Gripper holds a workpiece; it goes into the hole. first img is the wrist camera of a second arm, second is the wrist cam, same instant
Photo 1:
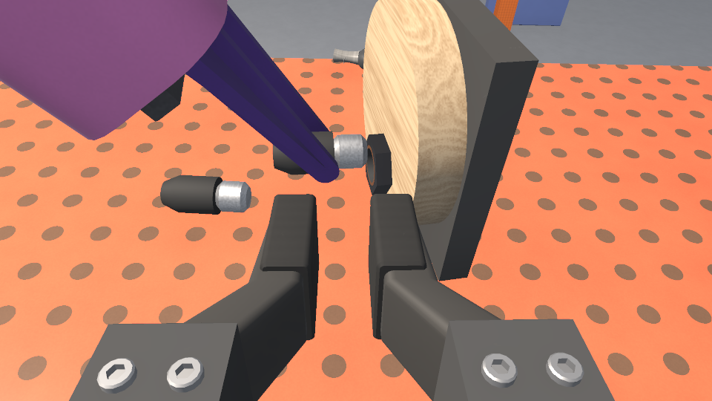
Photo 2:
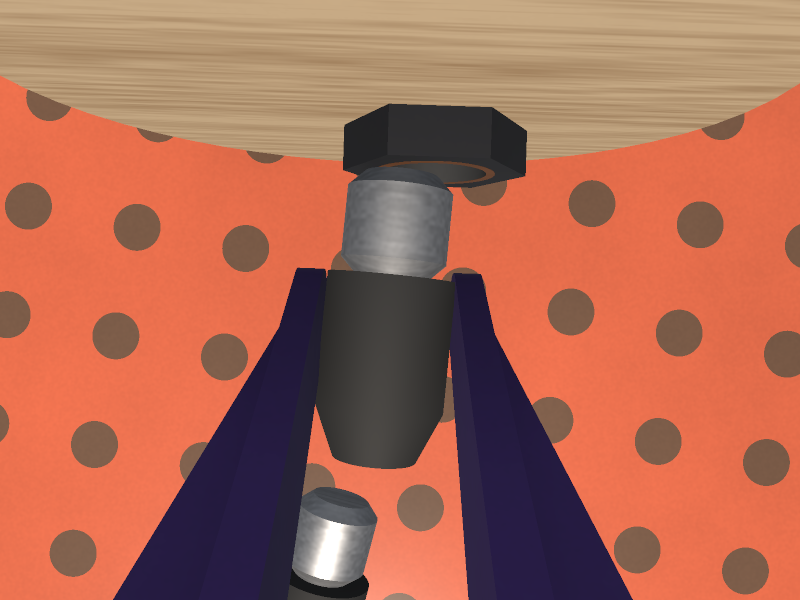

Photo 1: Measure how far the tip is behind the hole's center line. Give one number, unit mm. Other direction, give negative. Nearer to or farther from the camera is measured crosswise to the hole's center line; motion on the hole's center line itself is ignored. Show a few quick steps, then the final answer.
Photo 1: tip at (365, 150), hole at (370, 165)
Photo 2: tip at (402, 174), hole at (434, 173)
Let g be the gap along the axis, d the offset away from photo 1's camera, and s the offset downward in photo 1
s ≈ -6.4 mm
In photo 1 it looks 1.3 mm out along the axis: 0.98 g + 0.19 d = 1.3
In photo 2 it looks -4.4 mm across the axis (right is positive): -0.8 d + 0.59 s = -4.4
Solving: g = 1.2 mm, d = 0.8 mm
Answer: 0.8
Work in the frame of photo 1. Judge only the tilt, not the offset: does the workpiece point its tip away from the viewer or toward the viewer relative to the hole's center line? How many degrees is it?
toward, 3°
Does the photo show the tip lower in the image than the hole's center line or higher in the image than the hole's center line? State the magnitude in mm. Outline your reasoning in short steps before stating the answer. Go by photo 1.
Tip at (365, 150), hole at (370, 165)
Gap along the axis ≈ 1.2 mm
Pushed straight in, it lands at (368, 150)
Its miss has a component of 15.1 px toward the top of the picture
Scale that way ≈ 2.36 px/mm
Offset = 15.1 / 2.36 = 6.4 mm
Answer: higher, 6.4 mm
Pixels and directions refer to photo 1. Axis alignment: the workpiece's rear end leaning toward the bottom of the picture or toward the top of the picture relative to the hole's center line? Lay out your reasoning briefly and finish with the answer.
Tip at (365, 150)
30 mm back along its center line: (294, 153)
If it were straight, that would be at (295, 156)
The difference has a component of 3.3 px toward the top of the picture
At about 2.41 px/mm, that's 3.3 / 2.41 = 1.4 mm
Its rear end leans asin(1.4 / 30) = 3° that way, so its tip points toward the bottom of the picture
Answer: up
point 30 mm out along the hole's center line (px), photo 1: (299, 172)
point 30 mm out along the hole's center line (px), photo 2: (427, 382)
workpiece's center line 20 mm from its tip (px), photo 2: (387, 320)
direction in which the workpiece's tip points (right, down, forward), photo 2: [0.10, -1.00, 0.01]
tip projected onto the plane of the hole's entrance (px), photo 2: (402, 165)
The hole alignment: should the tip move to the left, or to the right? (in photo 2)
right
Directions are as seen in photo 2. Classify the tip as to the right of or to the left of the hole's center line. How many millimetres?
left, 4.5 mm
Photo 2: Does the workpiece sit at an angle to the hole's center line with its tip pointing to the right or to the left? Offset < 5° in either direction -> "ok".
ok
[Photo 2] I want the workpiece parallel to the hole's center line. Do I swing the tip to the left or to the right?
left
